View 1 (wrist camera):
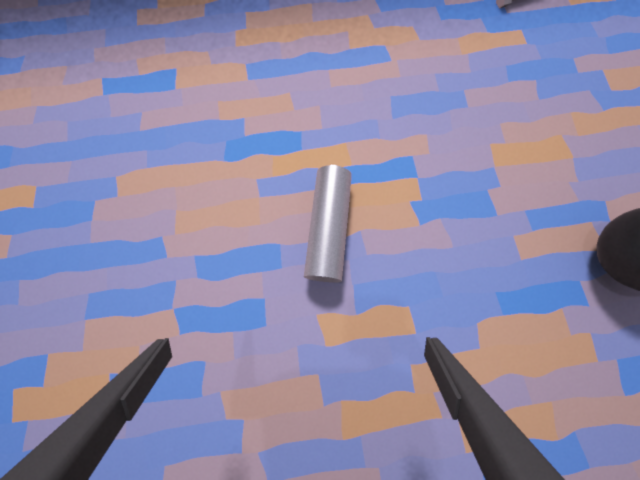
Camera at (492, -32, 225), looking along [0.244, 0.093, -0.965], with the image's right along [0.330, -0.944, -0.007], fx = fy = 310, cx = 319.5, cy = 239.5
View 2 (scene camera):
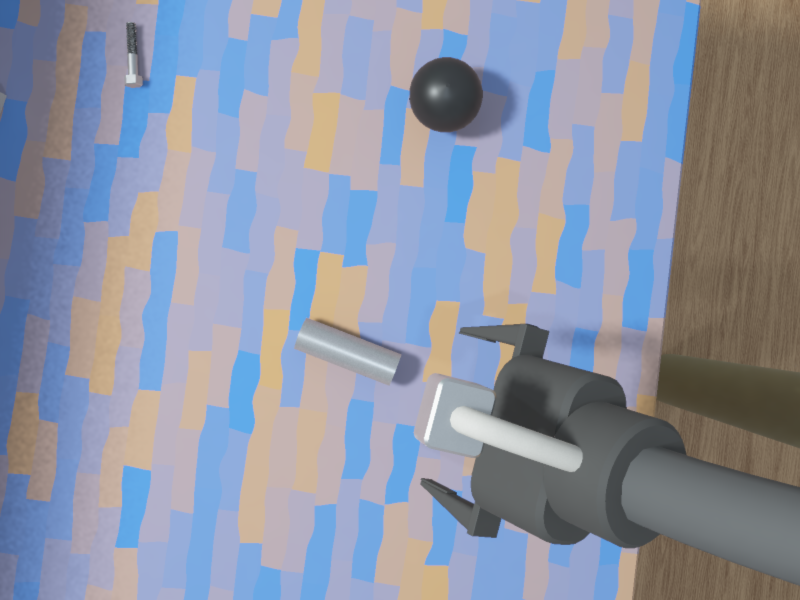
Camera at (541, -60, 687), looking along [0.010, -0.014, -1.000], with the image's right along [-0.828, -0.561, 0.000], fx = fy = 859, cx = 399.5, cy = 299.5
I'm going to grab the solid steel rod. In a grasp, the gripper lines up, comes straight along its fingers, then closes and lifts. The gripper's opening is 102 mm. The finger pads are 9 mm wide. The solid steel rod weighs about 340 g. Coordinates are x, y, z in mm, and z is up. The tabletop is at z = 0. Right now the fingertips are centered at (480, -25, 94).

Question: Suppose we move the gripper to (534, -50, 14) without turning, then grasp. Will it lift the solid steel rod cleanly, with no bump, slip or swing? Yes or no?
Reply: Yes

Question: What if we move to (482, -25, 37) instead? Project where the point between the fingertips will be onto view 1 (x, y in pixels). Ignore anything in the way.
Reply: (306, 335)

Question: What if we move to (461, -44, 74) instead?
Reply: (326, 400)

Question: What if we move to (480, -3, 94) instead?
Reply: (245, 327)

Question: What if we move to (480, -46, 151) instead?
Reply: (368, 399)
